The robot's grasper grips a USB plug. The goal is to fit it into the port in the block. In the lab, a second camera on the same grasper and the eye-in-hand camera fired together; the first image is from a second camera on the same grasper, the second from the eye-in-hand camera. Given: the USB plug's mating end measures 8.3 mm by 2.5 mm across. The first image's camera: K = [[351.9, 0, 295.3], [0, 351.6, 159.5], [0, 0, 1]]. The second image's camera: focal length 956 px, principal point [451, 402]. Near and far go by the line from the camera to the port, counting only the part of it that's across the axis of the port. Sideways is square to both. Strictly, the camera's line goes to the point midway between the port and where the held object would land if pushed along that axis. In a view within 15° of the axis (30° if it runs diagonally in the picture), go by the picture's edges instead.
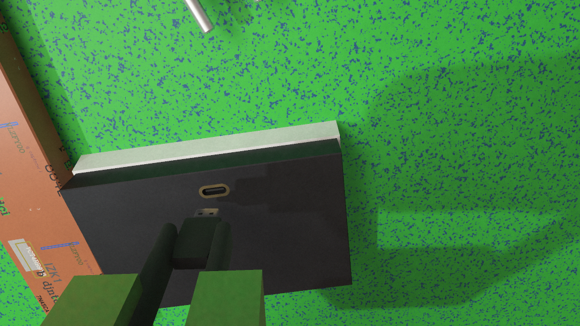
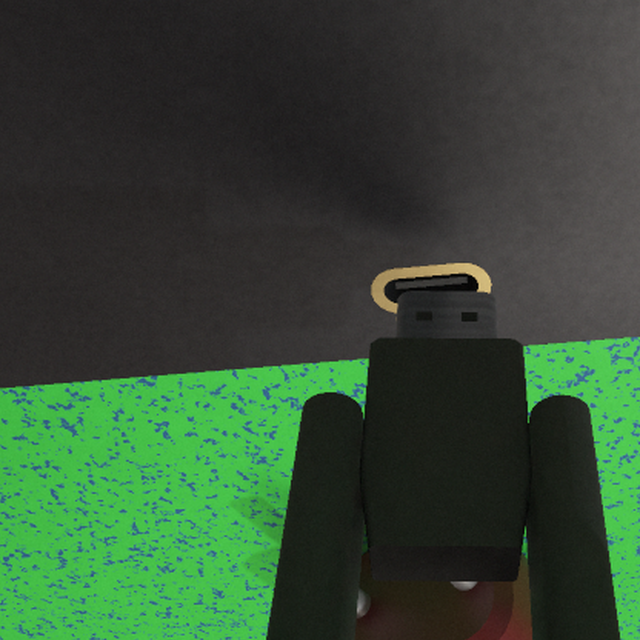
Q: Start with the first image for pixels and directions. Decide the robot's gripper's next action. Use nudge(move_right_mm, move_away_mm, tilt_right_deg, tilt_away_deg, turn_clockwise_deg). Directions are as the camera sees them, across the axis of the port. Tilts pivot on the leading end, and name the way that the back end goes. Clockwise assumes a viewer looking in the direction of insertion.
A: nudge(0.0, -4.3, 1, 2, -7)
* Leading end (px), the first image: [208, 211]
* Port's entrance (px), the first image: [214, 191]
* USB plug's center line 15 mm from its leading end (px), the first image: [198, 238]
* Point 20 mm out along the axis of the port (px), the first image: [203, 226]
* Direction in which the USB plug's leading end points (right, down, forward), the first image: [-0.03, -0.44, 0.90]
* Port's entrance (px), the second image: [431, 288]
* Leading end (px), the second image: [447, 300]
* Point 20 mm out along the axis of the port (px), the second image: [425, 452]
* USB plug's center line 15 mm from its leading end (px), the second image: [446, 437]
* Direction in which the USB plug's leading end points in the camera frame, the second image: [0.00, -0.74, 0.67]
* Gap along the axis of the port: 0.0066 m
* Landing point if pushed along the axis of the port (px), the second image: [447, 253]
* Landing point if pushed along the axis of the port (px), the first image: [211, 200]
